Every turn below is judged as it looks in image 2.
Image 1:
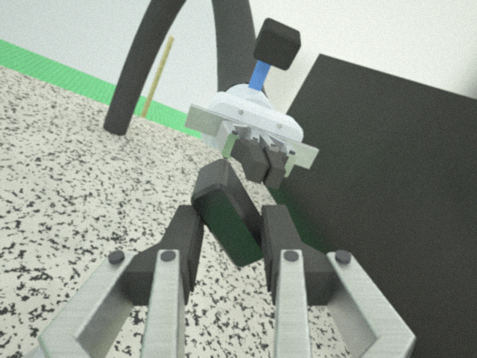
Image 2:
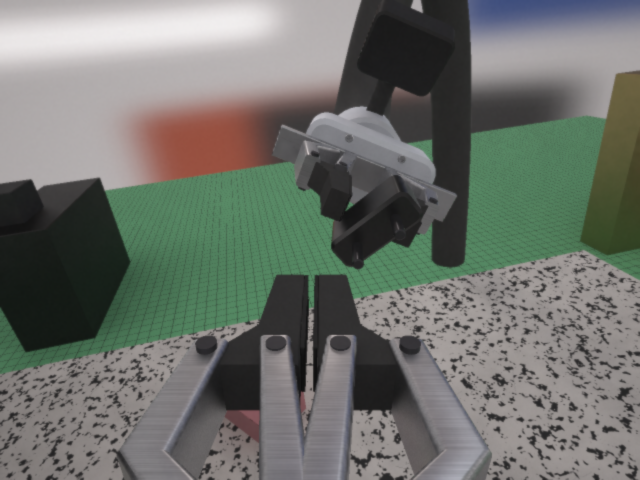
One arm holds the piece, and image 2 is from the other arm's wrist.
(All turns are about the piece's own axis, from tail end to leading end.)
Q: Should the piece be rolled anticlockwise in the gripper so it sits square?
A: Yes
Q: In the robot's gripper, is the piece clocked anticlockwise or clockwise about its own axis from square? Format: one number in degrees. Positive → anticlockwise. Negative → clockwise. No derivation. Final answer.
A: -28
